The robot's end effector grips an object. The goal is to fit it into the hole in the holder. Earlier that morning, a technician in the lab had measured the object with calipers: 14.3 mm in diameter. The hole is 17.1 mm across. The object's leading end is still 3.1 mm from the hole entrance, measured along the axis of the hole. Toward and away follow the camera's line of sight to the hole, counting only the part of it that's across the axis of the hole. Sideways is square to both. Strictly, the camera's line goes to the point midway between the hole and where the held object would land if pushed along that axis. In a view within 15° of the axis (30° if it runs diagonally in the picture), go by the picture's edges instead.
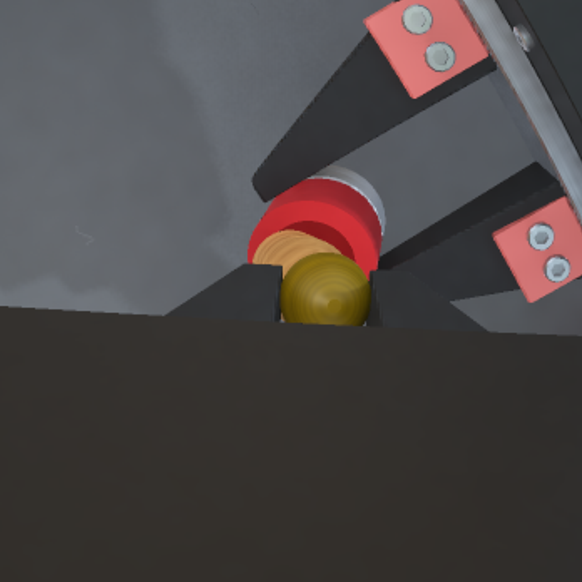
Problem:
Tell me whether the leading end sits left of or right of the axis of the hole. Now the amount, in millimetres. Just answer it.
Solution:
left, 3 mm
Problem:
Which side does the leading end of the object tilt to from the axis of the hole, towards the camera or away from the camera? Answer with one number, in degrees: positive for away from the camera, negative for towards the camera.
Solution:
25
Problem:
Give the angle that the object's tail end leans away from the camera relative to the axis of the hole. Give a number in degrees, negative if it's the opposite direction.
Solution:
-25
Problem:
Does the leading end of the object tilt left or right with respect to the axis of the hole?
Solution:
left
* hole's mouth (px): [311, 262]
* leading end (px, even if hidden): [289, 267]
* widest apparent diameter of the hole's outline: 89 px
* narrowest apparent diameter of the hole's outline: 79 px
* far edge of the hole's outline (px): [295, 297]
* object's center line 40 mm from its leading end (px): [330, 302]
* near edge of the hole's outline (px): [327, 224]
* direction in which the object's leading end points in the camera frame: [-0.16, -0.15, 0.98]
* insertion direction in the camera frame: [0.18, -0.46, 0.87]
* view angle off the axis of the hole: 27°
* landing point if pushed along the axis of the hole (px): [292, 260]
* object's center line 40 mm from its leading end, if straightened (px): [233, 389]
